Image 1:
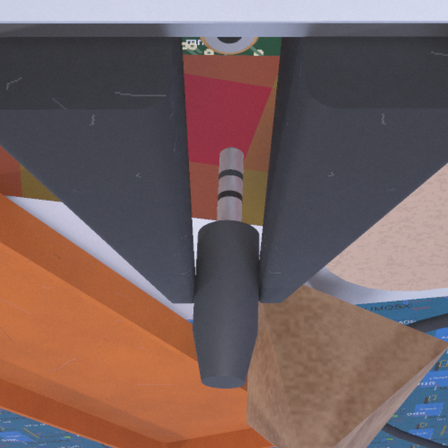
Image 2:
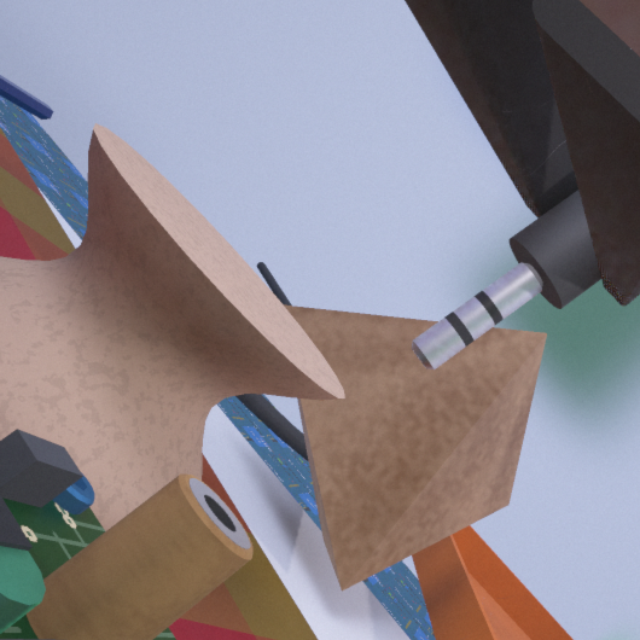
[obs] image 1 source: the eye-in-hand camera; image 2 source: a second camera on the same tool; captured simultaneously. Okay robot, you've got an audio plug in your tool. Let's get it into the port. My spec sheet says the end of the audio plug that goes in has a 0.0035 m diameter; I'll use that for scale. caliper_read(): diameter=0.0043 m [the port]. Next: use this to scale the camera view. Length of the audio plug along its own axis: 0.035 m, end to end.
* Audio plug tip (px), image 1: x=231, y=152
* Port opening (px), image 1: x=229, y=33
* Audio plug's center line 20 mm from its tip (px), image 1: x=227, y=274
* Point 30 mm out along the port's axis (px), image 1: x=232, y=196
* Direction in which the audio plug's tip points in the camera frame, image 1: [0.04, -0.93, 0.36]
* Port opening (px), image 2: x=219, y=513
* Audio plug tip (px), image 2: x=418, y=358
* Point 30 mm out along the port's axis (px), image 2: x=483, y=304
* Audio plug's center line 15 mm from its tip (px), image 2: x=543, y=268
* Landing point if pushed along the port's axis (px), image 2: x=222, y=514
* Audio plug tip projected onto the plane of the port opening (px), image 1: x=229, y=36
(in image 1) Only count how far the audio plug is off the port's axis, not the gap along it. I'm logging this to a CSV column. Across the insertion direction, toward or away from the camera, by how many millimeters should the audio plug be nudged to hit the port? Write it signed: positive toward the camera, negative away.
1
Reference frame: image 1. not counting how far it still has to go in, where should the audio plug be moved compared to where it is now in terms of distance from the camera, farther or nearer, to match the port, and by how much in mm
nearer, 1 mm
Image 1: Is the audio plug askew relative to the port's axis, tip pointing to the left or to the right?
Right
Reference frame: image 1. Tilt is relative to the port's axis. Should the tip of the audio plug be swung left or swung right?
It should be swung left.
